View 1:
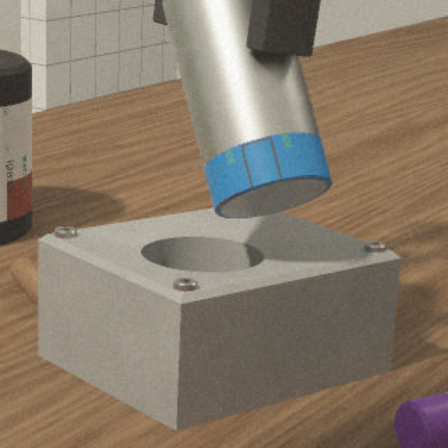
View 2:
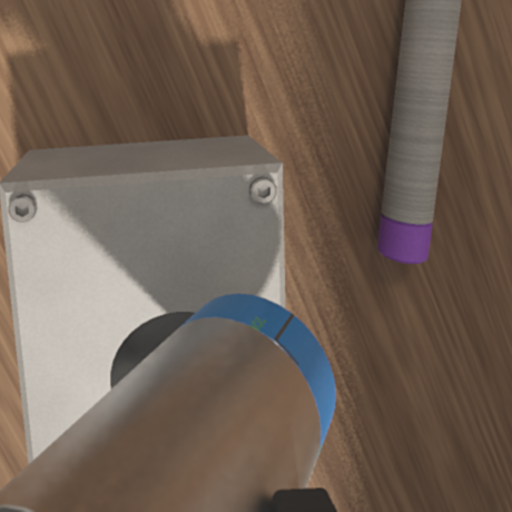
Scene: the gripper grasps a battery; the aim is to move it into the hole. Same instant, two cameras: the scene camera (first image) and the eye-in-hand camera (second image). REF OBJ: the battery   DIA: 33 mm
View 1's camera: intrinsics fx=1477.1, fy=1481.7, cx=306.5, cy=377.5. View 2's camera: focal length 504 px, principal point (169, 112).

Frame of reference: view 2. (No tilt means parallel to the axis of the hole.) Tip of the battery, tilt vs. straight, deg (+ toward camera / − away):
-13°
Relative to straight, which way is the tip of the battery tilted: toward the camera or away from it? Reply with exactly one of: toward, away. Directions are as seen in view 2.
away
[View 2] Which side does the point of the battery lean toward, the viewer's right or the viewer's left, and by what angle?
The viewer's right, 32°
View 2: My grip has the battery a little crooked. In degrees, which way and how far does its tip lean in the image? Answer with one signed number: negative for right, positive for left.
-32°
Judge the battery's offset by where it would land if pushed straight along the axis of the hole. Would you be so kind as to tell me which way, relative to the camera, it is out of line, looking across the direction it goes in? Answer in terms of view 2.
Toward the camera
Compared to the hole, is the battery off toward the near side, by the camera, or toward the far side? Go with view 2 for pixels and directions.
Toward the near side, 9 mm.
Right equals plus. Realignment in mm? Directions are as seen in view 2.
-16 mm
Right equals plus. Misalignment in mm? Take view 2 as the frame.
16 mm
